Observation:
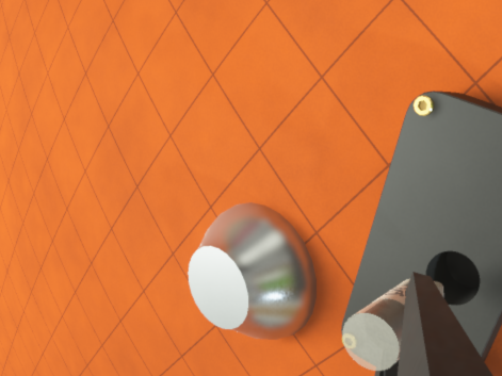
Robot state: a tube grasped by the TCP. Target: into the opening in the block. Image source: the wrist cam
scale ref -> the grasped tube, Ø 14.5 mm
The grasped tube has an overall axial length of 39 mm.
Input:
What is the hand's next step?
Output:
It's lined up and straight, so guide it straight in.
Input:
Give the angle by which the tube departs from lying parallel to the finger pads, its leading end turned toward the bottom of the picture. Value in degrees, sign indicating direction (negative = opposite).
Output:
0
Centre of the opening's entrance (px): (452, 278)
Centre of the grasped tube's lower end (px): (437, 287)
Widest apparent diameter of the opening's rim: 57 px
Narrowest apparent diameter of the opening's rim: 51 px
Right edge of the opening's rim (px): (480, 282)
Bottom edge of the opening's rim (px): (451, 305)
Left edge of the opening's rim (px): (425, 274)
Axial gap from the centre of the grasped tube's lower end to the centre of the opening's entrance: 10.4 mm
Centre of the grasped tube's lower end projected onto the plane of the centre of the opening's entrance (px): (450, 276)
